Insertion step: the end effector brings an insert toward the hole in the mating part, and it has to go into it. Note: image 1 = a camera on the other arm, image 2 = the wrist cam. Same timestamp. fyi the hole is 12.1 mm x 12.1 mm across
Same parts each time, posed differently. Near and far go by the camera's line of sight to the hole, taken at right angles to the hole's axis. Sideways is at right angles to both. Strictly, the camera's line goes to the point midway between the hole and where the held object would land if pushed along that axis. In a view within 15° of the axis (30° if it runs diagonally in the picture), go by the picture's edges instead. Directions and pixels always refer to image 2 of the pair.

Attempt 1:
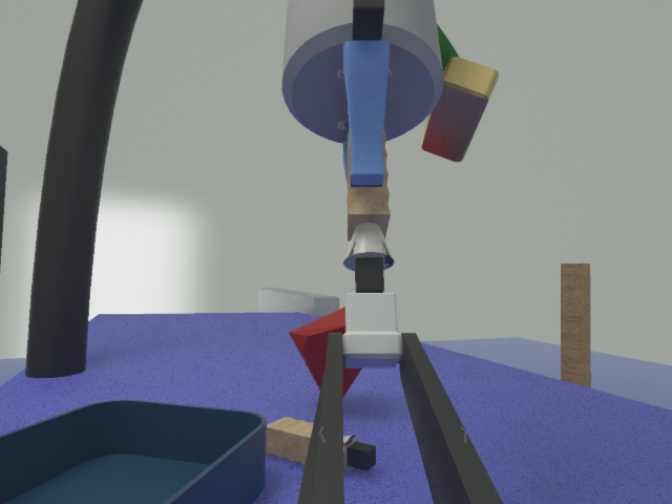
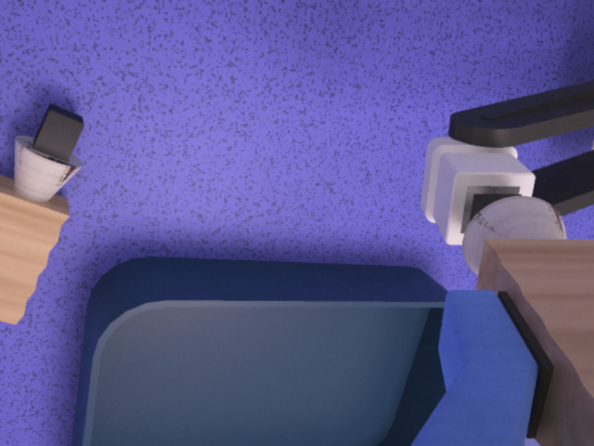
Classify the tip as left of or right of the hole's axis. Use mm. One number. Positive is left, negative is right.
0.0

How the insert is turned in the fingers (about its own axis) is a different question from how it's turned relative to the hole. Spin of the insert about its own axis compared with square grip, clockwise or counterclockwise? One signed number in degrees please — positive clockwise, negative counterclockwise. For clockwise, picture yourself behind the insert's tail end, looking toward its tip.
0.0

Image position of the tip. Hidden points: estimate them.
[492, 214]

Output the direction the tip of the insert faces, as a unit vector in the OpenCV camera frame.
[-0.01, -0.42, 0.91]

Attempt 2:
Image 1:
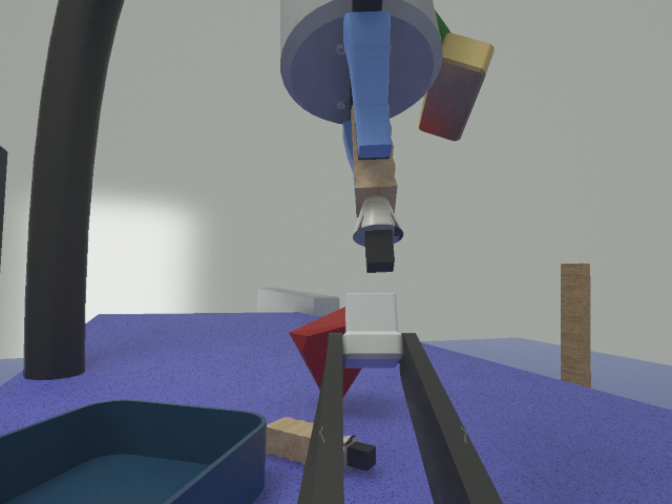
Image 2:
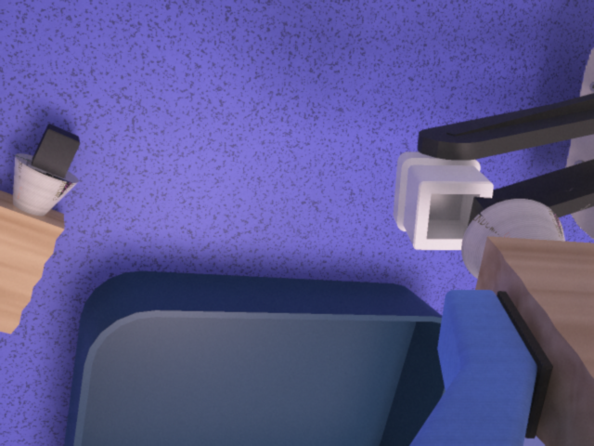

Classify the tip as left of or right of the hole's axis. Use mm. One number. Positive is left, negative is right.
-5.5

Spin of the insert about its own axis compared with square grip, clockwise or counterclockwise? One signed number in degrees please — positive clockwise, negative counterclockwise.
3.4

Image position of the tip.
[491, 218]

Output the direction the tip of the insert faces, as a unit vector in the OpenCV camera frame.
[-0.02, -0.40, 0.92]

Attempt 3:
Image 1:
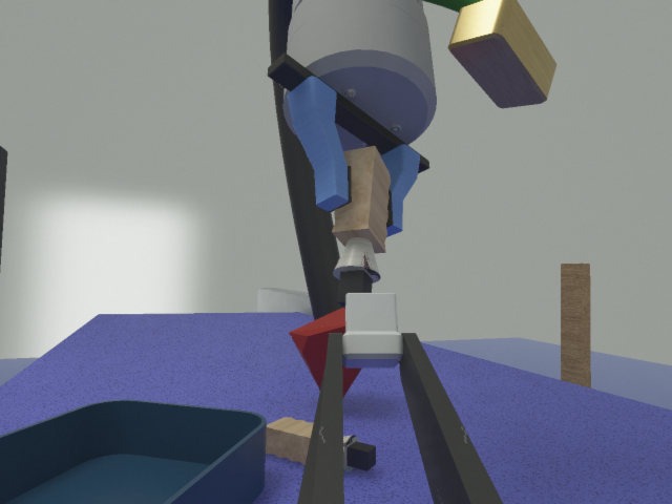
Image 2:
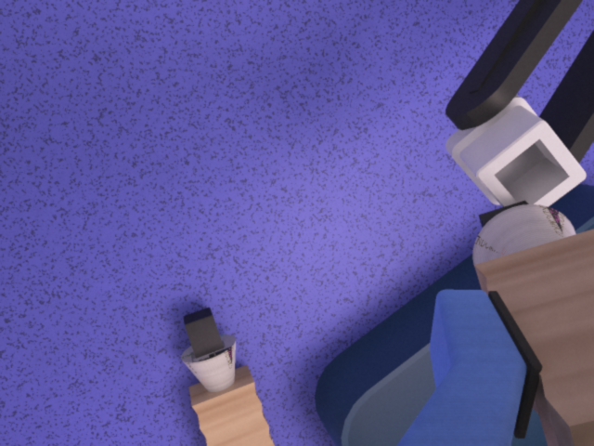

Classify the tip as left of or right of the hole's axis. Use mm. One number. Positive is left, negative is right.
11.6

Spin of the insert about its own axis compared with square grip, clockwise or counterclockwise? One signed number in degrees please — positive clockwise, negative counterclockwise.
-21.4

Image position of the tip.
[506, 227]

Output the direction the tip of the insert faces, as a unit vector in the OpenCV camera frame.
[0.06, -0.35, 0.93]
